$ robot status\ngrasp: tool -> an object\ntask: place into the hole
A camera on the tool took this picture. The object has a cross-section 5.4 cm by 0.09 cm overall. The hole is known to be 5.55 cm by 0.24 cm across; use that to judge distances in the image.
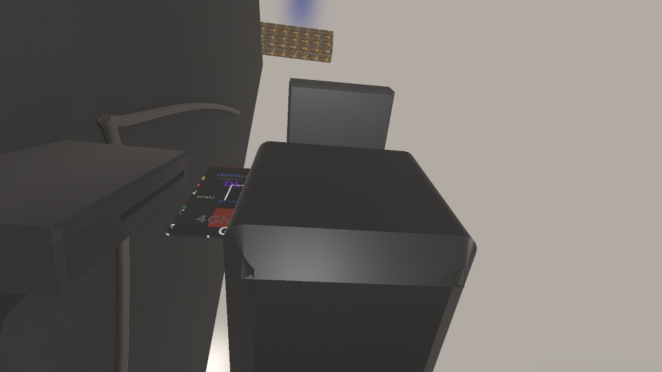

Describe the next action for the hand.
Twist the object 10° clockwise, as seen from its tail end. Then guide it straight in.
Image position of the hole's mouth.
(159, 191)
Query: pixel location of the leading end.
(191, 194)
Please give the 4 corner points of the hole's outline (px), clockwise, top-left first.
(121, 214), (184, 170), (184, 175), (121, 222)
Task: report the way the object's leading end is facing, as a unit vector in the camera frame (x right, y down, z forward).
[-0.99, -0.06, -0.08]
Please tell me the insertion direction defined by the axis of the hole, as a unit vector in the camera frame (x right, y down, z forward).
[-0.99, -0.09, -0.09]
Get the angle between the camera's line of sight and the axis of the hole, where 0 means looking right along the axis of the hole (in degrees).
69°
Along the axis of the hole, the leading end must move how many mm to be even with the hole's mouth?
12.5 mm
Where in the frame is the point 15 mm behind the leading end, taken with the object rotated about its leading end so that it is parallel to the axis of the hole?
(230, 197)
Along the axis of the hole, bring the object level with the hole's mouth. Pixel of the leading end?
(159, 191)
